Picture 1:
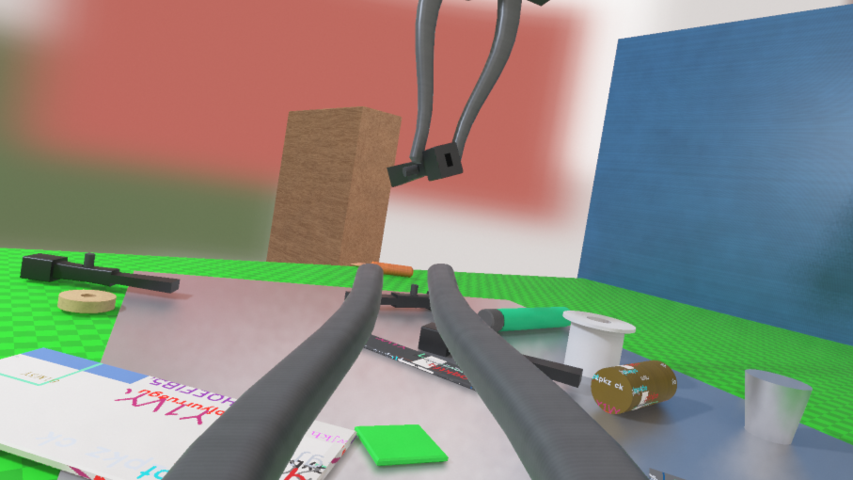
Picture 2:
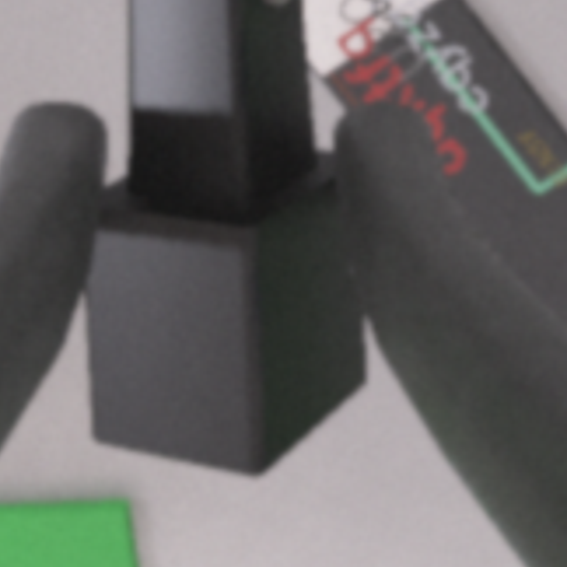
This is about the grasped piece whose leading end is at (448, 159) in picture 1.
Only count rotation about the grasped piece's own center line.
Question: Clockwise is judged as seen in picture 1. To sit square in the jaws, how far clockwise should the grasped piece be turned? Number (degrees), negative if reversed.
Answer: 29
